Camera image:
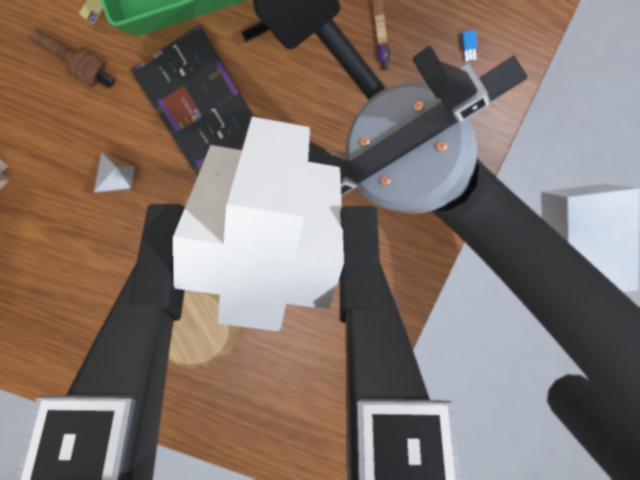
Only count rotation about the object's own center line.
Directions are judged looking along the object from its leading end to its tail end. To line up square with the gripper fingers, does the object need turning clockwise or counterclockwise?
clockwise
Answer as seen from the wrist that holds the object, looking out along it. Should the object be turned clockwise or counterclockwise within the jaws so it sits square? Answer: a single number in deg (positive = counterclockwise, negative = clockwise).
11
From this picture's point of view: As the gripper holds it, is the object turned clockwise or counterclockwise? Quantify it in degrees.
11° clockwise
